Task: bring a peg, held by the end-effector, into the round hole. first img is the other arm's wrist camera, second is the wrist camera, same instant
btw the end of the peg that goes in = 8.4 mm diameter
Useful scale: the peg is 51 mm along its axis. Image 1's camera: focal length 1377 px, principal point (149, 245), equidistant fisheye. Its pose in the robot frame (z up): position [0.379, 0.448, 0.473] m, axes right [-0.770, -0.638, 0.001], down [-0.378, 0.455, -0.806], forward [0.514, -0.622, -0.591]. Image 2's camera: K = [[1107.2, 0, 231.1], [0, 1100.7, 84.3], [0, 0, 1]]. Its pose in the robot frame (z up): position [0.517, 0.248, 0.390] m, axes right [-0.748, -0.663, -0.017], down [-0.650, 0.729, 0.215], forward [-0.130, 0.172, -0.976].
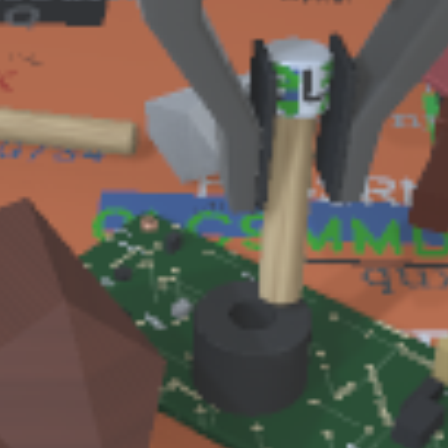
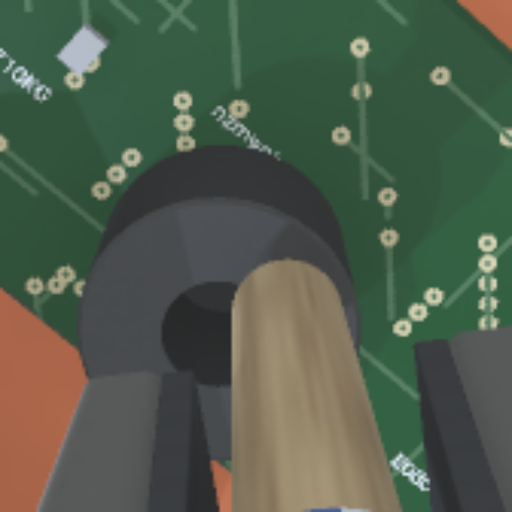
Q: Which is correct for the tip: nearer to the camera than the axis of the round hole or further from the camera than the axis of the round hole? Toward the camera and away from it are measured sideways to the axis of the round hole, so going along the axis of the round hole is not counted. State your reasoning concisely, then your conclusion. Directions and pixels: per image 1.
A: Image 1: tip at (279, 294), round hole at (253, 315)
Image 2: tip at (286, 309), round hole at (218, 334)
Let g be the gap along the axis, d the offset away from image 1's camera, and s the offset to the right in image 1
s ≈ 4.8 mm
In image 1 it looks 4.2 mm out along the axis: 0.78 g + 0.63 d - 0.01 s = 4.2
In image 2 it looks -2.3 mm out along the axis: 0.43 g - 0.9 d + 0.07 s = -2.3
Solving: g = 2.2 mm, d = 4.0 mm
Answer: further
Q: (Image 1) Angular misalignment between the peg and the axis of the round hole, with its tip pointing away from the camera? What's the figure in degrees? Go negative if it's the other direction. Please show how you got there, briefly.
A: If it were straight, the peg would be seen about 52° from end-on
It's seen about 57° from end-on
Its tail end leans 57 - 52 = 5° further from the camera, so its tip points nearer to the camera
Answer: -5
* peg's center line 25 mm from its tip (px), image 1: (288, 180)
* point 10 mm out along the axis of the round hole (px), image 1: (255, 273)
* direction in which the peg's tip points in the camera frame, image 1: [-0.01, 0.85, 0.52]
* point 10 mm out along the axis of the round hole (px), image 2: (214, 395)
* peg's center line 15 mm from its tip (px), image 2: (297, 388)
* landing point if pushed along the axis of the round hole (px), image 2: (285, 297)
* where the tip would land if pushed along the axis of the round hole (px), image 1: (278, 303)
